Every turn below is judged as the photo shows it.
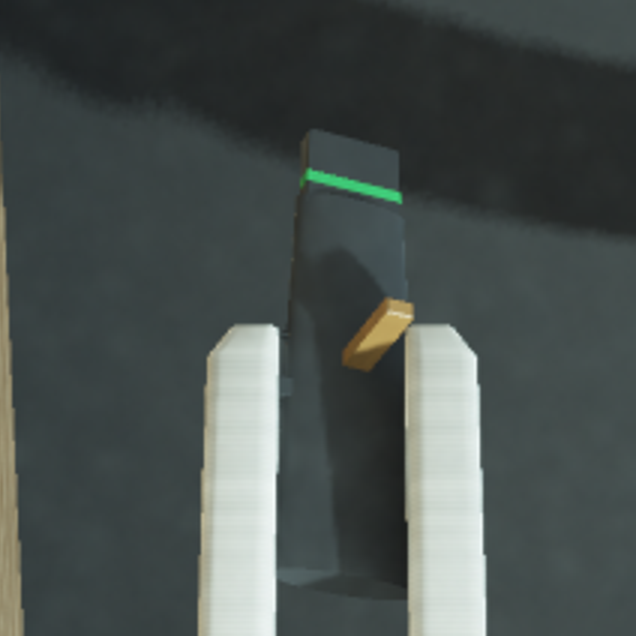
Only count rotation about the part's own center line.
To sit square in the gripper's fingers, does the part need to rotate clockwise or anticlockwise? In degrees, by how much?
Anticlockwise, 22.2°

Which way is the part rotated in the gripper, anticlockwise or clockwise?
Clockwise
